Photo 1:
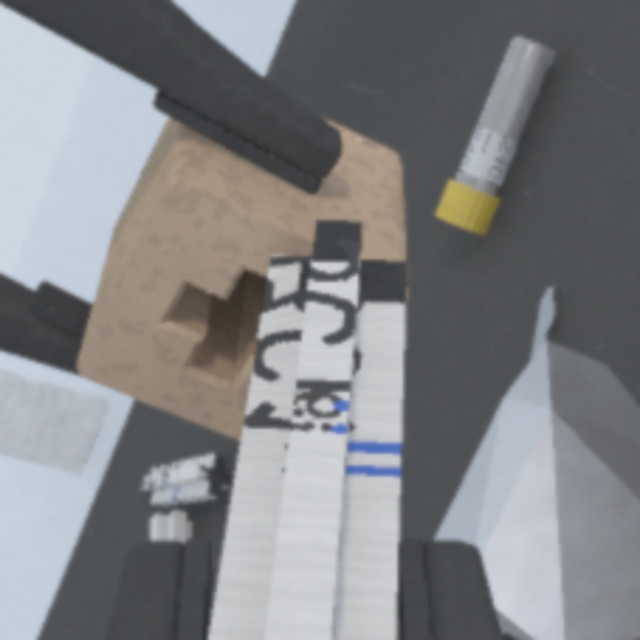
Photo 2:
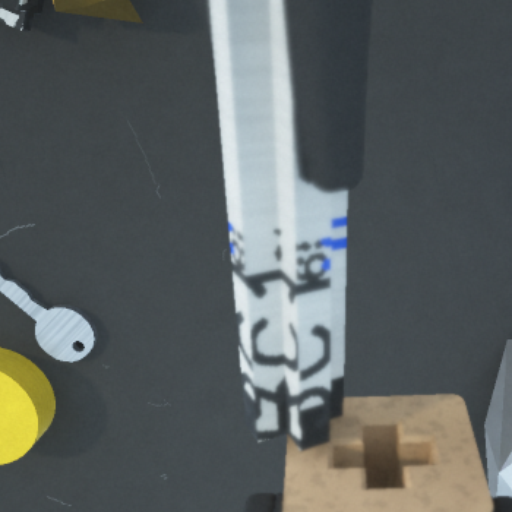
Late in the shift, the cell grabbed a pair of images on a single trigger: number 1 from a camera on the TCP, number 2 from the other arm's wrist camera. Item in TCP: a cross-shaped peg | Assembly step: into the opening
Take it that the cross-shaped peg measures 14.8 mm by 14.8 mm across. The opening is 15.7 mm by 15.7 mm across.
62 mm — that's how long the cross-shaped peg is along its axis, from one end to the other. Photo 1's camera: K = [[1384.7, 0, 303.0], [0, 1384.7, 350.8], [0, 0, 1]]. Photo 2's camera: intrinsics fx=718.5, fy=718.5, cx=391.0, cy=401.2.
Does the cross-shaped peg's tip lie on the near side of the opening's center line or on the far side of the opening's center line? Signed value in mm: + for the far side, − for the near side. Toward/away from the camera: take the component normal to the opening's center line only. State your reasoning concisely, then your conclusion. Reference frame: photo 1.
Photo 1: tip at (338, 274), opening at (238, 331)
Photo 2: tip at (295, 422), opening at (382, 451)
Let g be the gap along the axis, d the offset away from photo 1's camera, and s the offset to the right in photo 1
s ≈ 10.8 mm
In photo 1 it looks -7.7 mm out along the axis: 0.6 g + 0.8 d - 0.04 s = -7.7
In photo 2 it looks -14.2 mm across the axis (right is positive): 0.89 d - 0.45 s = -14.2
Solving: g = 1.9 mm, d = -10.5 mm
Answer: -10.5
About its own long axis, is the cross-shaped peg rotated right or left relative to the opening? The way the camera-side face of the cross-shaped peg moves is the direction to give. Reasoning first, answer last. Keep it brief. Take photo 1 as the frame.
Across its tip, its midline runs from (276, 271) to (401, 276)
Matched to the opening, that would run from (282, 248) to (393, 299)
So it's rolled about 27° left
Answer: left
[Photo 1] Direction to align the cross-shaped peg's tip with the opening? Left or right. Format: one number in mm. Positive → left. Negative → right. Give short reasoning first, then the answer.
Tip at (338, 274), opening at (238, 331)
Gap along the axis ≈ 1.9 mm
Pushed straight in, it lands at (338, 264)
Its miss has a component of 95.0 px right
Scale that way ≈ 8.76 px/mm
Offset = 95.0 / 8.76 = 10.8 mm
Answer: 10.8
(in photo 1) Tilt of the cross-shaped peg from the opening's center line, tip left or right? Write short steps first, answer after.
Tip at (338, 274)
30 mm back along its center line: (321, 458)
If it were straight, that would be at (333, 453)
The difference has a component of 12.2 px left
At about 10.65 px/mm, that's 12.2 / 10.65 = 1.1 mm
Its rear end leans asin(1.1 / 30) = 2° that way, so its tip points right
Answer: right
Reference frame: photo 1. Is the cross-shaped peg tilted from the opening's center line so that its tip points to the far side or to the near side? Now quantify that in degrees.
near side, 1°
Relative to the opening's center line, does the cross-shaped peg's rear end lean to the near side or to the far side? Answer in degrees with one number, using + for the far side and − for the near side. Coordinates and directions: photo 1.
1
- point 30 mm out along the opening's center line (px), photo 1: (216, 511)
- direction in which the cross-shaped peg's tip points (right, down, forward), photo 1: [0.07, -0.62, 0.78]
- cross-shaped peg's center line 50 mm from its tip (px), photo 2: (284, 95)
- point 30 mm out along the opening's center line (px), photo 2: (384, 277)
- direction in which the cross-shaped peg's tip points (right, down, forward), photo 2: [-0.06, 0.80, 0.60]
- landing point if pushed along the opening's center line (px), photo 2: (295, 431)
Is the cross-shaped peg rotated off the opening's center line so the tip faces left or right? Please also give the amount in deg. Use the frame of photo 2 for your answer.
left, 2°
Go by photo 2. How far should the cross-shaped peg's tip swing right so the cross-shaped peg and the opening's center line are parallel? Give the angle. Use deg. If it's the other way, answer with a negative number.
2
